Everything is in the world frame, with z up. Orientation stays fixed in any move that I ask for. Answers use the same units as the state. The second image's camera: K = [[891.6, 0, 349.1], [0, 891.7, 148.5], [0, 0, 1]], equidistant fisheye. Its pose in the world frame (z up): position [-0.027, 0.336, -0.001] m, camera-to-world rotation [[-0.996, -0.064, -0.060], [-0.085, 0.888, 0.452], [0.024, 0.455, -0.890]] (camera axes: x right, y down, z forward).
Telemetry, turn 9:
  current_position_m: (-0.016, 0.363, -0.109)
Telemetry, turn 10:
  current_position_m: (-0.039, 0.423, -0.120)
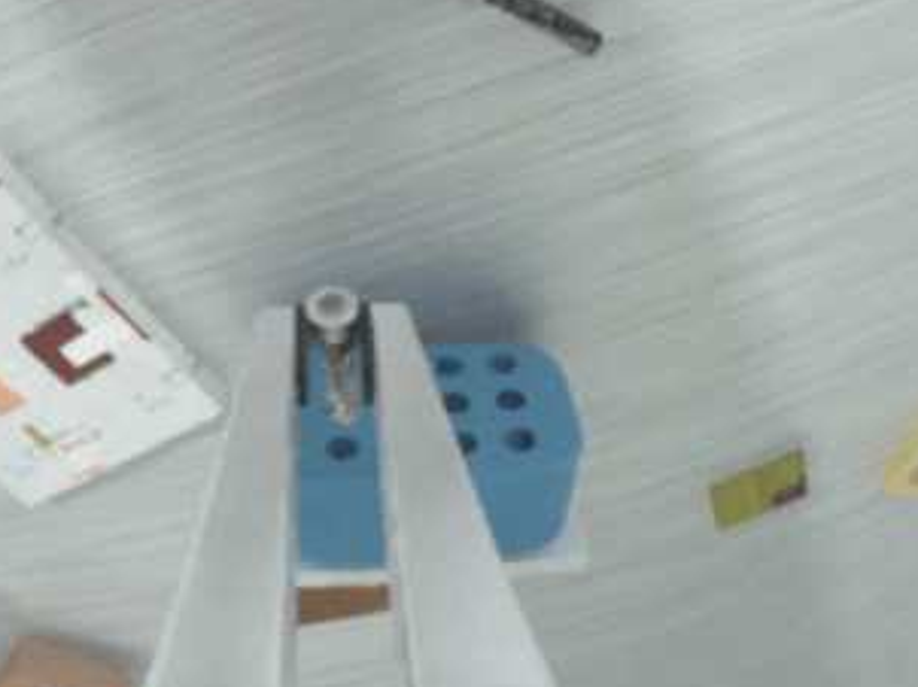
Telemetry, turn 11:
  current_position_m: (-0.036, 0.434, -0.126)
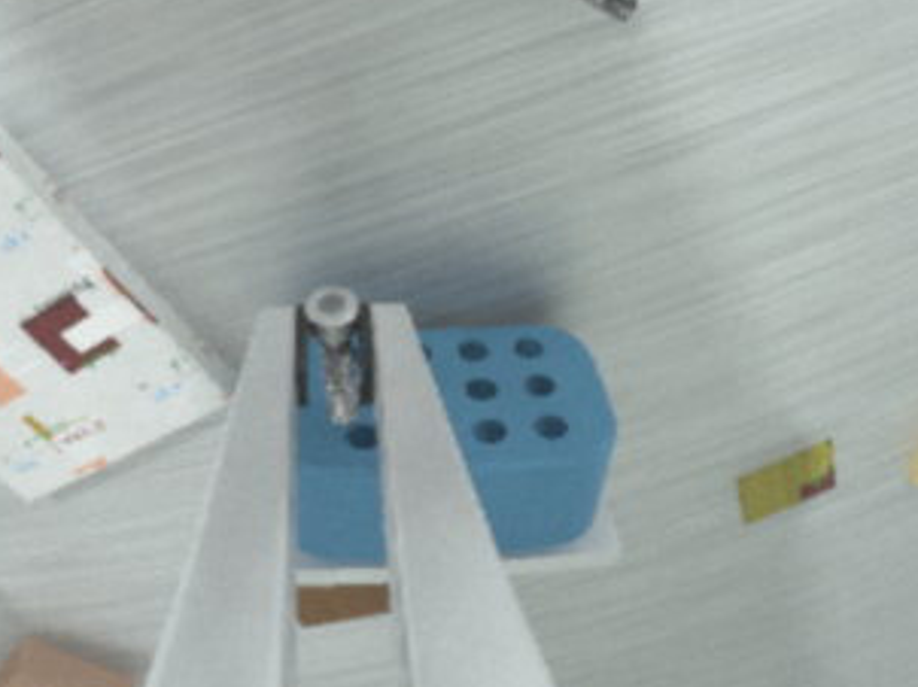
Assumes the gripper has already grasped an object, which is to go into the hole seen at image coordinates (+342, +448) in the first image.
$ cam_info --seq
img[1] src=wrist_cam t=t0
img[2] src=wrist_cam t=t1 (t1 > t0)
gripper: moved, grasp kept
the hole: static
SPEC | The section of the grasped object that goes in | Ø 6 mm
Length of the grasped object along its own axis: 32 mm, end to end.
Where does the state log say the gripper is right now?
(-0.036, 0.434, -0.126)
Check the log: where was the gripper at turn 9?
(-0.016, 0.363, -0.109)
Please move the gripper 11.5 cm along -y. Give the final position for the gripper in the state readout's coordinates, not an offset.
(-0.036, 0.319, -0.126)
